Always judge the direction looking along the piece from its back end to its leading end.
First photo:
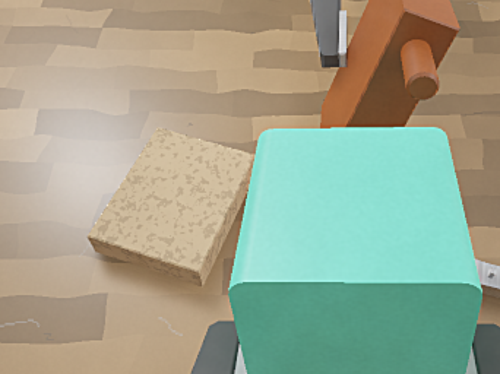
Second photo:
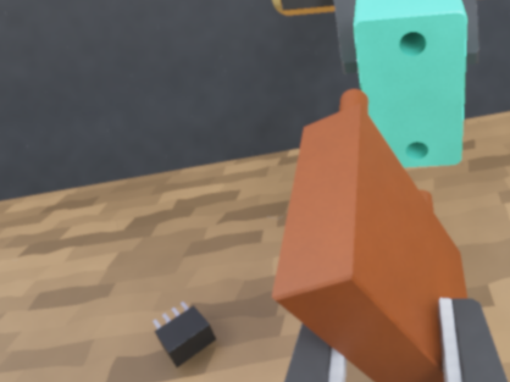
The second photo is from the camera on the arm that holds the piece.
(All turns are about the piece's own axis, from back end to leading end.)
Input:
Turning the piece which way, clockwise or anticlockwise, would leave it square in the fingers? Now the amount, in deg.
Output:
25° clockwise
